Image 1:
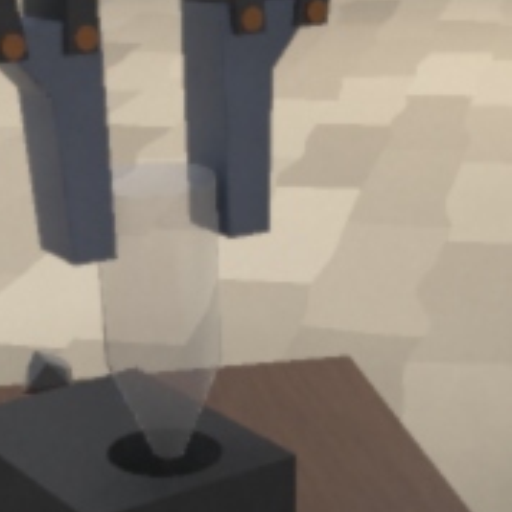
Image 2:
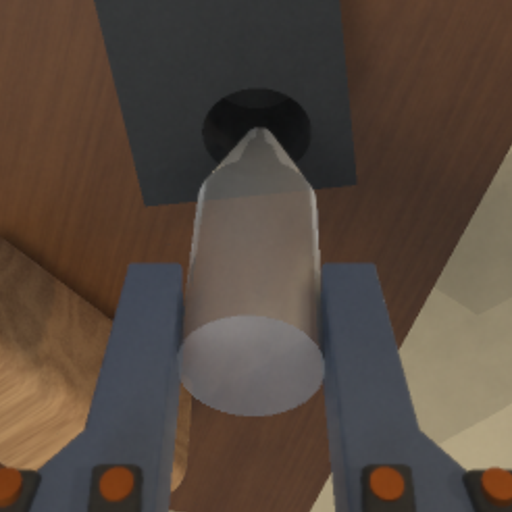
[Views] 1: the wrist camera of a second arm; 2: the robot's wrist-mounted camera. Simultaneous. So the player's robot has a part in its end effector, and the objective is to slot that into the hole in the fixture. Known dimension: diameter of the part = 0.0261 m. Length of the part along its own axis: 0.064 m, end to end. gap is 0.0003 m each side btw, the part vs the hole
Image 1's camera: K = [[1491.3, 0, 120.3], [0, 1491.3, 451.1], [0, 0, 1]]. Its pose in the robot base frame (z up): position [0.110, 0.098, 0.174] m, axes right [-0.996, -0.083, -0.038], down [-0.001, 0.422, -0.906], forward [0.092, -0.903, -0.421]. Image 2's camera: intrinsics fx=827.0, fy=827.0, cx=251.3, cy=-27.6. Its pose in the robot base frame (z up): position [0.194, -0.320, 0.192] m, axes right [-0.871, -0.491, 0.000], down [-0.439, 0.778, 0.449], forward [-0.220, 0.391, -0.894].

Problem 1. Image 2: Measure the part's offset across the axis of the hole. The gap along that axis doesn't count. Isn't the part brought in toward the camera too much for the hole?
No
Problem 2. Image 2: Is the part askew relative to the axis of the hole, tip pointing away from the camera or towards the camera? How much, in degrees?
0°
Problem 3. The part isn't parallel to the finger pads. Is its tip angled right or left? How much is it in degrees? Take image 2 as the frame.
2° right
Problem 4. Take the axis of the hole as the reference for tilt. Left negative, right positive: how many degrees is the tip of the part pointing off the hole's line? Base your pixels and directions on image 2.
2°
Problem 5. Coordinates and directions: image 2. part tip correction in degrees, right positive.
-2
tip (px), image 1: (169, 452)
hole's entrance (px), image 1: (164, 451)
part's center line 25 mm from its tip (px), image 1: (163, 350)
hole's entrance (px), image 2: (256, 133)
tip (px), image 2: (259, 138)
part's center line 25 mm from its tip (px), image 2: (256, 210)
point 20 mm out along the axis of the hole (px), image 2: (257, 189)
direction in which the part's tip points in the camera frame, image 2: [0.03, -0.45, 0.89]
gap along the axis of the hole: 0.3 mm
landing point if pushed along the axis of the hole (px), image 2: (259, 137)
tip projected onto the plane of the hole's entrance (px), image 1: (169, 453)
